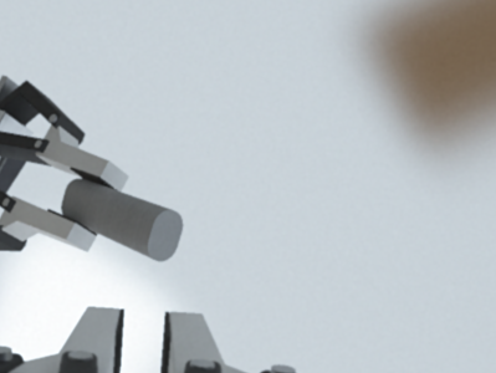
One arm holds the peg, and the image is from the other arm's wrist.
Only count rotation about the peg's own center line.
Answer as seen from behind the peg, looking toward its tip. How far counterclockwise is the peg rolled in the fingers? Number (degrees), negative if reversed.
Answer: -16
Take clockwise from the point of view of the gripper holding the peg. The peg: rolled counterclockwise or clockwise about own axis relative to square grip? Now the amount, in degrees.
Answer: clockwise, 16°
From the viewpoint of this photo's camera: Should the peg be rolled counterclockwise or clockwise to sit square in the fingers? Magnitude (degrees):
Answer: clockwise, 16°
